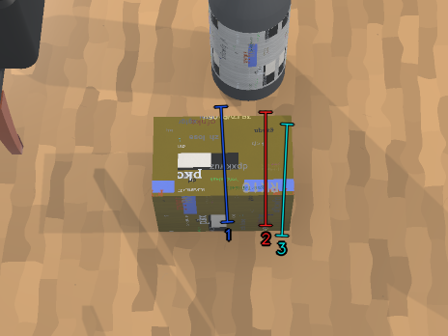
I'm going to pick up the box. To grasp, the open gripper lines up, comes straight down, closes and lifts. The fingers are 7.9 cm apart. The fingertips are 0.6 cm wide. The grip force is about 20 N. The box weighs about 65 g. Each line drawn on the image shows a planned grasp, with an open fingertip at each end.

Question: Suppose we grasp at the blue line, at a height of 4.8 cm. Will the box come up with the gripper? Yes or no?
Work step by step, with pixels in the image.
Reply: Open fingertips: (220, 106) and (227, 221)
Way in: clear.
The fingers overlap it by 0.9 cm from their tips.
Width at the pads: 5.3 cm
Once gripped, the pads press on it head-on.
Weight: about 65 g
Center of mass: (223, 175), 0.2 cm horizontally from the middle of where it's gripped
The pads can hold that.
Answer: Yes
